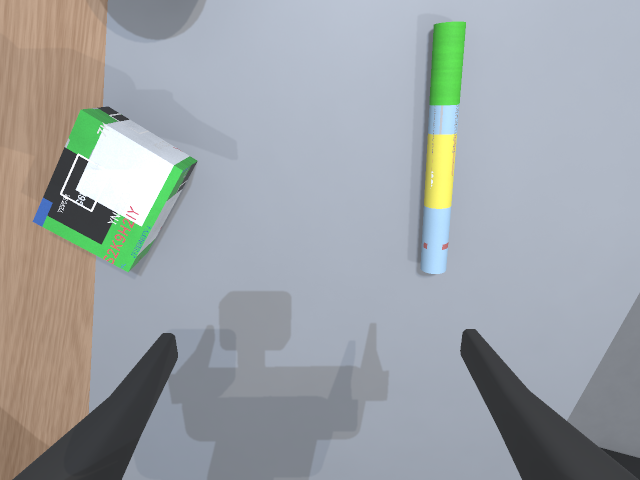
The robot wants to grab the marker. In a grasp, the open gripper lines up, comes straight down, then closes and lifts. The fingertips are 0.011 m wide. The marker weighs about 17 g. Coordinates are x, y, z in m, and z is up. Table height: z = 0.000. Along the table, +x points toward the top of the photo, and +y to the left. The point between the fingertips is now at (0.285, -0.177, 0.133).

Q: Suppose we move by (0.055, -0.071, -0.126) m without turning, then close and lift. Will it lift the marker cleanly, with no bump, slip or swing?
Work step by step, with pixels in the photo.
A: Open fingertips: (358, 132) and (523, 130)
Their height above the table: 0.007 m
Way in: clear.
The fingers overlap it by 0.009 m from their tips.
Width at the pads: 0.015 m
Once gripped, the pads press on it head-on.
Weight: about 17 g
Center of mass: (440, 158), 0.015 m horizontally from the middle of where it's gripped
The pads can hold that.
Answer: Yes

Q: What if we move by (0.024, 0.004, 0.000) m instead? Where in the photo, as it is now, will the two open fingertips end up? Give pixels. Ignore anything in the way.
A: (154, 280) and (457, 276)

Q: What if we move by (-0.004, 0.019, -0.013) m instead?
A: (136, 334) and (396, 330)

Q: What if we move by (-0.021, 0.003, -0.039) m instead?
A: (203, 333) and (419, 330)
